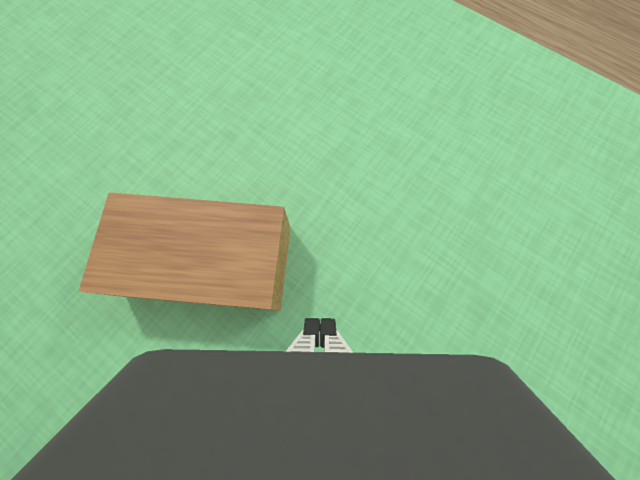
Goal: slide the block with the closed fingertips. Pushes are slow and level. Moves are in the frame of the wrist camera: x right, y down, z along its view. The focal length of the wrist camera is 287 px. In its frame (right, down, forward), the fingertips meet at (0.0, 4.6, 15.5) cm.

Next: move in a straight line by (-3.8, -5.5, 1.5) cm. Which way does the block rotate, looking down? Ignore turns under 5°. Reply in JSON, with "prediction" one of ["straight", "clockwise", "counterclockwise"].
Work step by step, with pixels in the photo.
The push goes from (320, 324) to (255, 224).
In the photo, it goes mostly up.
The center of mass is at (199, 255). Projected to the push's height, it's at (190, 250).
The push's line passes right of the center of mass.
Pushing up, right of the center of mass, turns it counterclockwise.
Answer: {"prediction": "counterclockwise"}
